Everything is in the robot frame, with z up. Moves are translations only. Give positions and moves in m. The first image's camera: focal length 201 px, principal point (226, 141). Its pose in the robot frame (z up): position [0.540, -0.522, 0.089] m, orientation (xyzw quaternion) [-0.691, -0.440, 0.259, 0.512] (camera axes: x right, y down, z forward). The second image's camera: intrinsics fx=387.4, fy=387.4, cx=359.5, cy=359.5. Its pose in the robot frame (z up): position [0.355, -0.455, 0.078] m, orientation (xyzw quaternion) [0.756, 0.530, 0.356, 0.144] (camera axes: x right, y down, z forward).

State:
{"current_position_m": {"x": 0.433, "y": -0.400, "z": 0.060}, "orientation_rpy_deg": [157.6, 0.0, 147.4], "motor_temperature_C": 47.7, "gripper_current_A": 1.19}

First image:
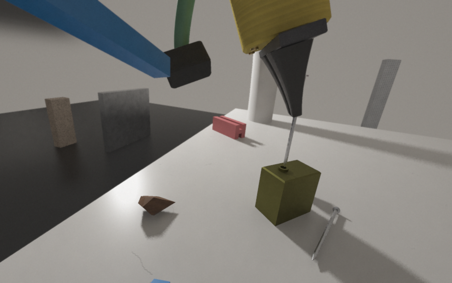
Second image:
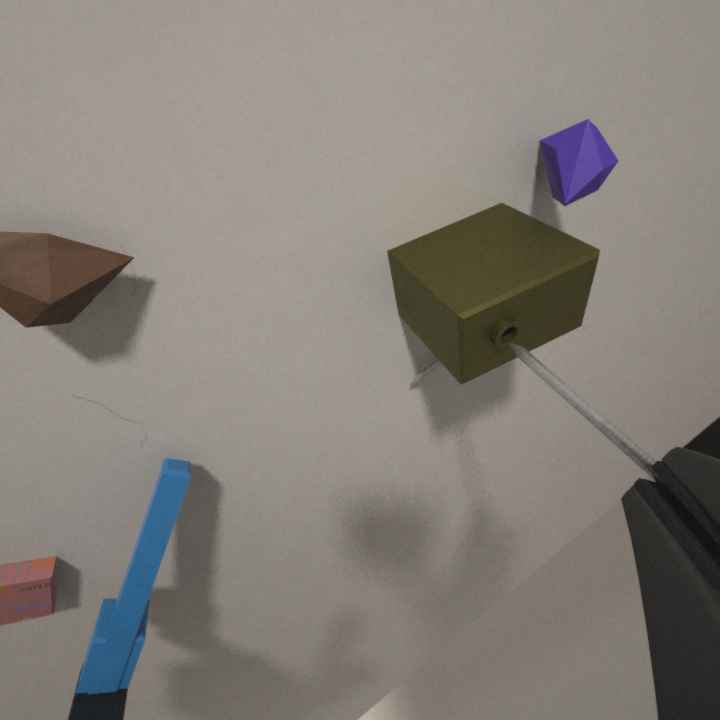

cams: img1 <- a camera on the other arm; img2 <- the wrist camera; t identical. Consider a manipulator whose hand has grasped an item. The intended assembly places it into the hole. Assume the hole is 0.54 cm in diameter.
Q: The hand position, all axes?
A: {"x": 0.433, "y": -0.400, "z": 0.060}

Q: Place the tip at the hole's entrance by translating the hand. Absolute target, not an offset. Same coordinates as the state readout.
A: {"x": 0.432, "y": -0.399, "z": 0.059}

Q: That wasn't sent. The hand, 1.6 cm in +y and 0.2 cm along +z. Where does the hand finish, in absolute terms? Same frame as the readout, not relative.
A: {"x": 0.433, "y": -0.384, "z": 0.062}
